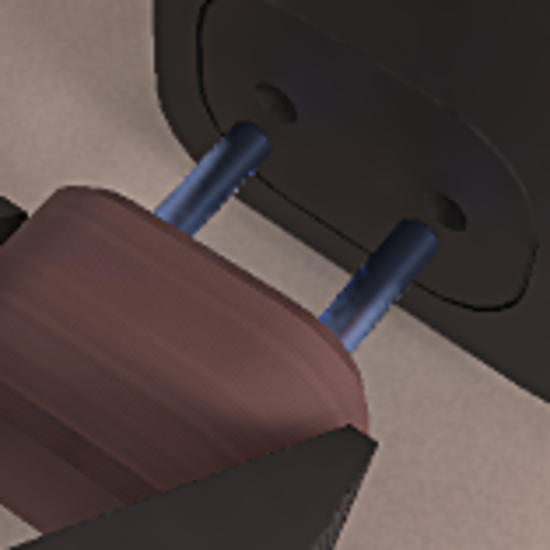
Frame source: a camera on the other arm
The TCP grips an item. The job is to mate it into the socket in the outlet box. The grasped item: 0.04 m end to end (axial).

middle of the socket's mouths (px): (358, 156)
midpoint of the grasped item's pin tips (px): (337, 182)
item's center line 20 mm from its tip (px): (204, 334)
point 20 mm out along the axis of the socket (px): (222, 306)
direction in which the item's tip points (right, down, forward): [0.61, -0.67, 0.42]
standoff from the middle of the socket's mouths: 1.5 mm
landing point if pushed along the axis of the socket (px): (347, 171)
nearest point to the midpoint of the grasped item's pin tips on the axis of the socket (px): (348, 167)
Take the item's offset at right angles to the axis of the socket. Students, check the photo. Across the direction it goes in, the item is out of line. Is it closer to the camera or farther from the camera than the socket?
Farther
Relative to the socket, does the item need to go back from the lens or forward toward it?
Forward toward the lens, 3.7 mm.
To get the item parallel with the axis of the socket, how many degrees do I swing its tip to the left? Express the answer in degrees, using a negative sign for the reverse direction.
-1
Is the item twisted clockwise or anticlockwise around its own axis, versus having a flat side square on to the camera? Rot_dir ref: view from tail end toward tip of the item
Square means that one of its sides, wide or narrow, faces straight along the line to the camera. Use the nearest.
anticlockwise
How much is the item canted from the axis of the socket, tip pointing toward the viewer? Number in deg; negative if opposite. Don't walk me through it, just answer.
0
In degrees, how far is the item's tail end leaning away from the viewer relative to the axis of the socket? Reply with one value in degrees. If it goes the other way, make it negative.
0
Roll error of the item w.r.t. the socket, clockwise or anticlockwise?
anticlockwise
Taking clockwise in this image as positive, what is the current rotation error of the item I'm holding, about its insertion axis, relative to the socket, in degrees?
-4°
